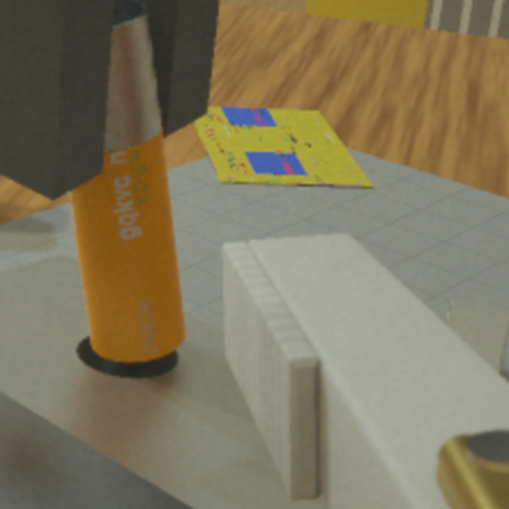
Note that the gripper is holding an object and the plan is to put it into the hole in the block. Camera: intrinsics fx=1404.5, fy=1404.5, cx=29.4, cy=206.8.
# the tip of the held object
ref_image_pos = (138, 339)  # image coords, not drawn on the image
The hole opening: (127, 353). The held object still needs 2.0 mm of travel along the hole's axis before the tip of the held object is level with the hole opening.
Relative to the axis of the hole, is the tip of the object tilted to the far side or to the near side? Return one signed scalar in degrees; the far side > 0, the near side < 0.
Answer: +3

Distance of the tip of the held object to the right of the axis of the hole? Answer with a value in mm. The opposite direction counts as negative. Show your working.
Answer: Tip at (138, 339), hole at (127, 353)
Gap along the axis ≈ 2.0 mm
Pushed straight in, it lands at (137, 348)
Its miss has a component of 9.5 px right
Scale that way ≈ 5.24 px/mm
Offset = 9.5 / 5.24 = 1.8 mm
Final answer: +1.8

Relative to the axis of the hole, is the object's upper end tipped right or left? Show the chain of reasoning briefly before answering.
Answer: Tip at (138, 339)
30 mm back along its center line: (119, 197)
If it were straight, that would be at (151, 193)
The difference has a component of 31.3 px left
At about 5.46 px/mm, that's 31.3 / 5.46 = 5.7 mm
Its upper end leans asin(5.7 / 30) = 11° that way, so its tip points right
Final answer: left

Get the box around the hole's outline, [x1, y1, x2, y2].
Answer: [76, 330, 178, 378]

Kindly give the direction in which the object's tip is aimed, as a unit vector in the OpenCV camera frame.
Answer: [0.15, 0.91, 0.40]

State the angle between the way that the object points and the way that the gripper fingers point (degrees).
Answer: 13°

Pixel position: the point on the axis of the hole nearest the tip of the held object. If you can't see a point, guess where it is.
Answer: (128, 344)
